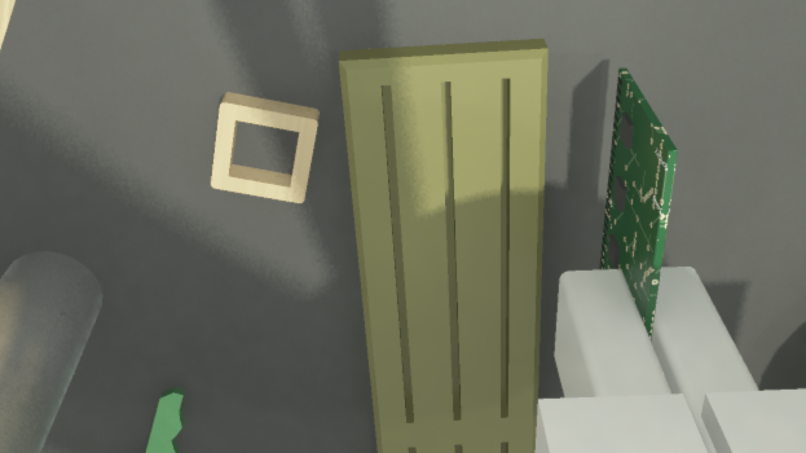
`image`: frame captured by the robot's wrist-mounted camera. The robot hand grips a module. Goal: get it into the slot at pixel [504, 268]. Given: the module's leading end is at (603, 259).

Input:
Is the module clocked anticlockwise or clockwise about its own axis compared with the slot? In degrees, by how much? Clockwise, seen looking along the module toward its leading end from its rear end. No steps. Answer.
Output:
Clockwise, 1°
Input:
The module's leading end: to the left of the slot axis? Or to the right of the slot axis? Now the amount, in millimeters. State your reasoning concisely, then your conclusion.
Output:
Leading end at (603, 259), slot at (504, 268)
Gap along the axis ≈ 1.2 mm
Pushed straight in, it lands at (602, 257)
Its miss has a component of 96.8 px to the right
Scale that way ≈ 4.35 px/mm
Offset = 96.8 / 4.35 = 22.3 mm
Answer: Right, 22.3 mm
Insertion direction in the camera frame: [-0.02, -0.53, 0.85]
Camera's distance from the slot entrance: 21.3 cm
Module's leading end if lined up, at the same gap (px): (505, 270)
